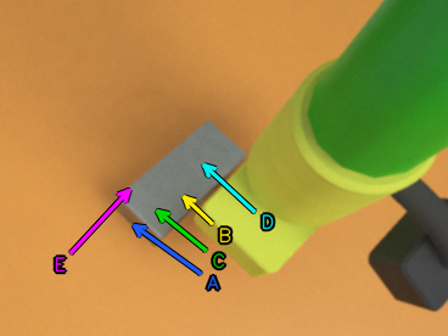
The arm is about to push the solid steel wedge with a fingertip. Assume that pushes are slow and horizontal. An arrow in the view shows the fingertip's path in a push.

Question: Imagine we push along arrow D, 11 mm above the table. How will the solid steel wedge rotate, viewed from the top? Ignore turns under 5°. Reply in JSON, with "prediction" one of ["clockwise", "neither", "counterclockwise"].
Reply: {"prediction": "counterclockwise"}
